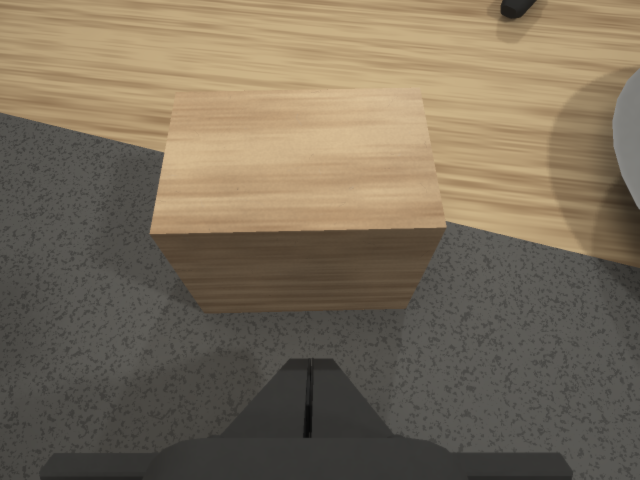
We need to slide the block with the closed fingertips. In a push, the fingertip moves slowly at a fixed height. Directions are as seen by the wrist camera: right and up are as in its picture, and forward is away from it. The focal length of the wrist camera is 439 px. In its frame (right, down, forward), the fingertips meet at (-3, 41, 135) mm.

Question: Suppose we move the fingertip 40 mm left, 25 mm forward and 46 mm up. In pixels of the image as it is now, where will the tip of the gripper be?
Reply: (202, 227)

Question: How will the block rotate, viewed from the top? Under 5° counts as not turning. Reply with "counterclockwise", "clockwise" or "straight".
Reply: clockwise

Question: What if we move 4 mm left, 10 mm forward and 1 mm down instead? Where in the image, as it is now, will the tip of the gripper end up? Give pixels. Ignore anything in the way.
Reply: (301, 367)

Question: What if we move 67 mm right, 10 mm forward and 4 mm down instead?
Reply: (516, 377)
